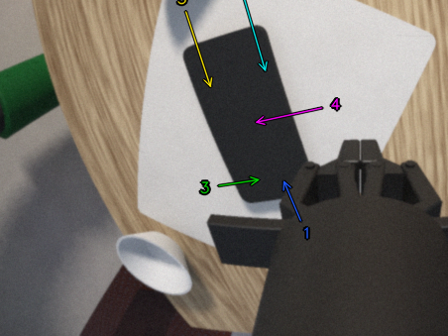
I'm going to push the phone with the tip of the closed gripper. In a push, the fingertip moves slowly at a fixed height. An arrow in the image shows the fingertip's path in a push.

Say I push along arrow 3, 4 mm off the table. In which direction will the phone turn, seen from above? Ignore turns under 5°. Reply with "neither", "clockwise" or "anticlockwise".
anticlockwise
